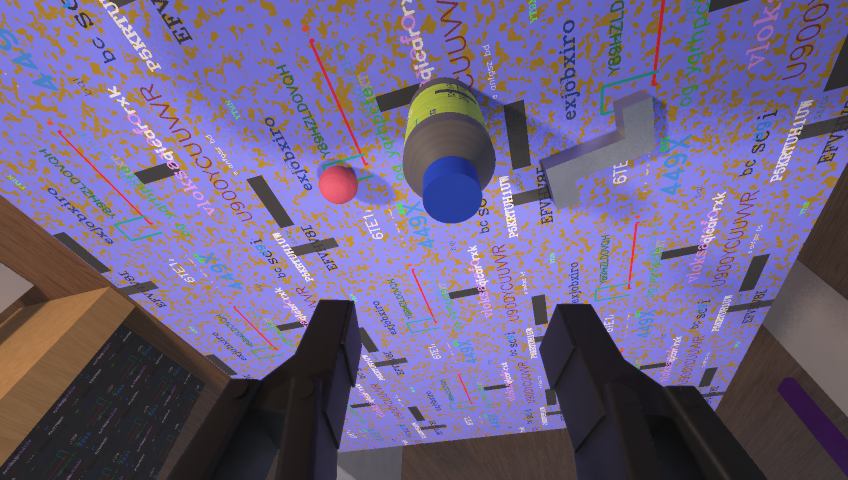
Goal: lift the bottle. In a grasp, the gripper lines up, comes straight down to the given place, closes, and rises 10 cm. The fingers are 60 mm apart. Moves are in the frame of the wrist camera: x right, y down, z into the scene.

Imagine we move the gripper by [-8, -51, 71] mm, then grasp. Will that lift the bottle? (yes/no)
yes

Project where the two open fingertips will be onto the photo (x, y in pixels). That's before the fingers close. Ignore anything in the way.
[370, 193] and [484, 195]

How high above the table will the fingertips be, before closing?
95 mm

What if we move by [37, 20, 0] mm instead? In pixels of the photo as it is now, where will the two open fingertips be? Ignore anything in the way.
[474, 388] and [662, 391]

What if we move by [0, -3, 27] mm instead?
[371, 299] and [522, 301]
